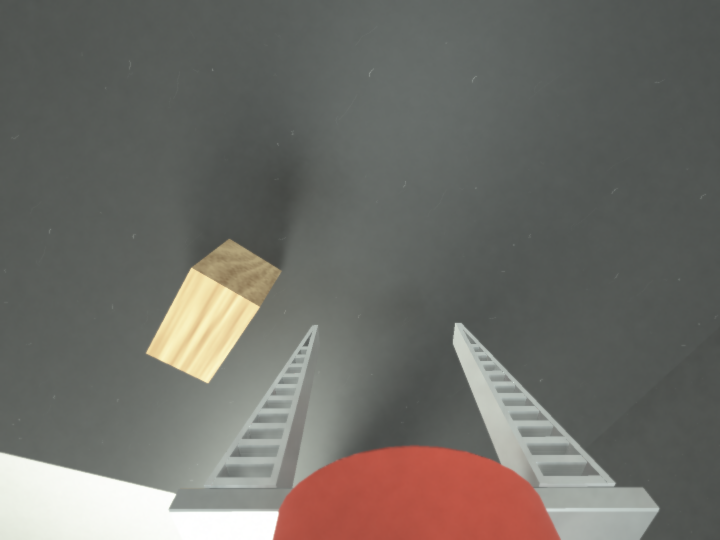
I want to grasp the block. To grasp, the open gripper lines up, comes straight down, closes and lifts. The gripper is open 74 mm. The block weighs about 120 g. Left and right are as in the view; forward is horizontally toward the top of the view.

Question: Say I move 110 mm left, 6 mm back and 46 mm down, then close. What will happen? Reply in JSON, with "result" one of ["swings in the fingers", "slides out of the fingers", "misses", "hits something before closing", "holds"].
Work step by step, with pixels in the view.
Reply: Open fingertips: (172, 300) and (276, 299)
Their height above the table: 36 mm
Way in: clear.
The fingers overlap it by 19 mm from their tips.
Width at the pads: 63 mm
Once gripped, the pads press on it about 10° from head-on.
Weight: about 120 g
Center of mass: (219, 309), 16 mm horizontally from the middle of where it's gripped
The pads can hold that.
Answer: {"result": "holds"}

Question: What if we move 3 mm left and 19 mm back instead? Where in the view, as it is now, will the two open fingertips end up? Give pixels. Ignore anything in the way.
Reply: (315, 362) and (444, 360)

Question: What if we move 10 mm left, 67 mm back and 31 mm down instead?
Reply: (316, 383) and (416, 382)
